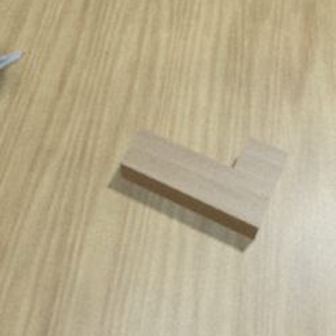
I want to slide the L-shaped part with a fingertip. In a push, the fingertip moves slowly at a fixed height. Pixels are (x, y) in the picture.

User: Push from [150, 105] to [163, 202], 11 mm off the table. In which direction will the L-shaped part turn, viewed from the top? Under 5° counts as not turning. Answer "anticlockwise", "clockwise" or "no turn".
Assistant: anticlockwise
